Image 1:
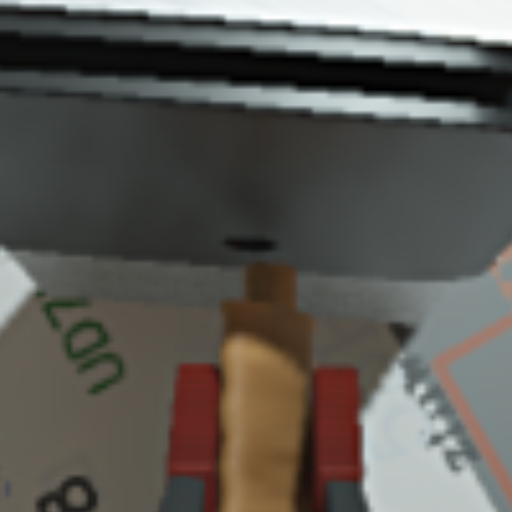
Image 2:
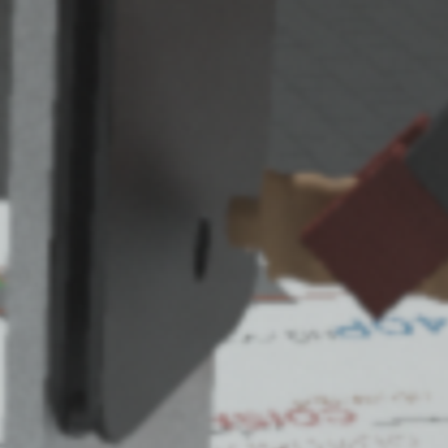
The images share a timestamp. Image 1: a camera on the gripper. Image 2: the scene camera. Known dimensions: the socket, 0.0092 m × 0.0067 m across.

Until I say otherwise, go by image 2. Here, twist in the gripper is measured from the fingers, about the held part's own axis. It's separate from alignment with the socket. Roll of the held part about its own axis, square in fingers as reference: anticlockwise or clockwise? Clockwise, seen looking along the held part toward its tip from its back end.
Anticlockwise
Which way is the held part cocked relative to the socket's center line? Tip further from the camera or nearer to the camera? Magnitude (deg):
Nearer, 3.3 degrees
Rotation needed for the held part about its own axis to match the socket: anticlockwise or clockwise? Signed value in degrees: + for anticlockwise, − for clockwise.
-26.6
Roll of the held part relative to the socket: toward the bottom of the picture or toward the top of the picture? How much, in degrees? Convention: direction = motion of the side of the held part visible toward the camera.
Down, 26.6 degrees
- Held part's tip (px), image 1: [270, 267]
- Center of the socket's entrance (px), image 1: [251, 245]
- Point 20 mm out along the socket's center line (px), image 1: [237, 414]
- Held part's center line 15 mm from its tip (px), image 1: [268, 398]
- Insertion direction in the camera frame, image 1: [0.08, -0.98, 0.18]
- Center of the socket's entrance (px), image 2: [202, 248]
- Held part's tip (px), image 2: [231, 220]
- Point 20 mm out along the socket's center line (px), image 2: [345, 269]
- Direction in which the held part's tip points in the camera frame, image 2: [-0.97, -0.14, 0.20]
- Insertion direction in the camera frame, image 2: [-0.95, -0.16, 0.26]
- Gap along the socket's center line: 3 mm
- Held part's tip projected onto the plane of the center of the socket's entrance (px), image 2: [209, 217]
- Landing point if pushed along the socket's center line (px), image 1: [272, 240]
